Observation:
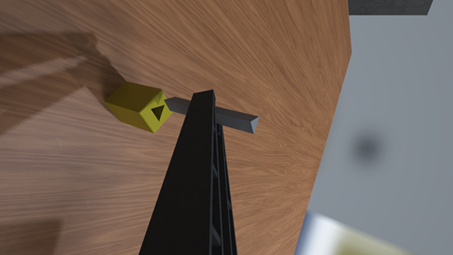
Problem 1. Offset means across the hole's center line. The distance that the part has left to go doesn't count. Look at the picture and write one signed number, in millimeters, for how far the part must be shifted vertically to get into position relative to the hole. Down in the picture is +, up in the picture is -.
+5.9 mm
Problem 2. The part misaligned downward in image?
No
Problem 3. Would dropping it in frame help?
Yes
